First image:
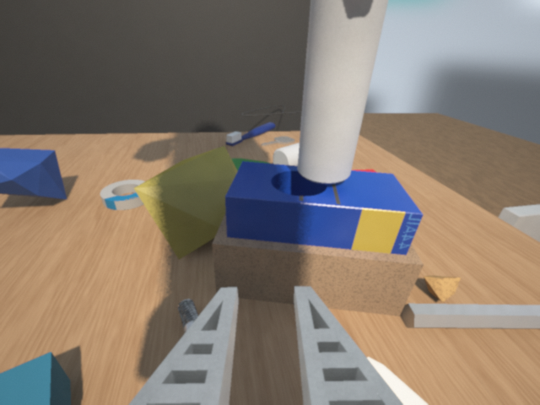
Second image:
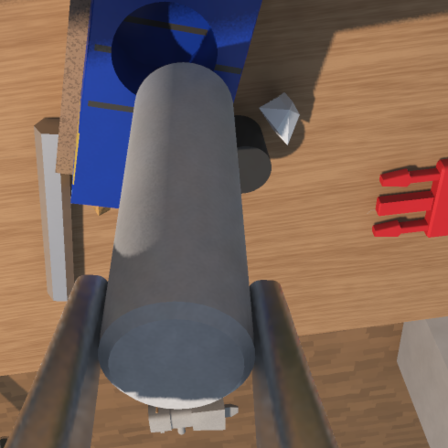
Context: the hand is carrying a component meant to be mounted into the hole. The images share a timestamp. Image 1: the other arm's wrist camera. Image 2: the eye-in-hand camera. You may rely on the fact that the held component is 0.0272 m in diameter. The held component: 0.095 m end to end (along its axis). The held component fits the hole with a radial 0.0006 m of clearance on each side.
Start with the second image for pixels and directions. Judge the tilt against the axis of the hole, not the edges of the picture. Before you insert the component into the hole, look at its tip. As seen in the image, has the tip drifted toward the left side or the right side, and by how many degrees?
The right side, 5 degrees

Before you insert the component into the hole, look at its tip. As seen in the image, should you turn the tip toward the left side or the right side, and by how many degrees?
The left side, 5 degrees

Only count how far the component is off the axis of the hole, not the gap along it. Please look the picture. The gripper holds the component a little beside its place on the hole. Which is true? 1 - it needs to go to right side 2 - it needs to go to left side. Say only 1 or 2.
2

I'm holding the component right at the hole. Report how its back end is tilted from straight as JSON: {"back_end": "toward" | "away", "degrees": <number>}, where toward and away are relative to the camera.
{"back_end": "toward", "degrees": 3}

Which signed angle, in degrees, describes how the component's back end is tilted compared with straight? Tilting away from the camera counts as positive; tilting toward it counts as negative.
-3°

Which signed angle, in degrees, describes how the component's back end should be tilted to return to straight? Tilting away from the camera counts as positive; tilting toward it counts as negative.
+3°

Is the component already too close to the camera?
No
